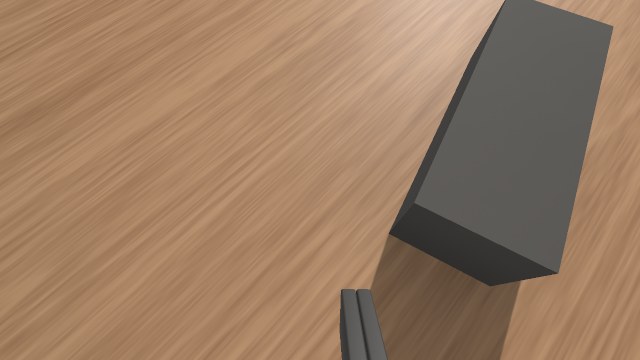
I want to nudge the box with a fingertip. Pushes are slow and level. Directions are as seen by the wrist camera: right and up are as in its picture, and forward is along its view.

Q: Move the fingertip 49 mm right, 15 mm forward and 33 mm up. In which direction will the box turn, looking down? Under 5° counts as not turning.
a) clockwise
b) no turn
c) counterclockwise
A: c
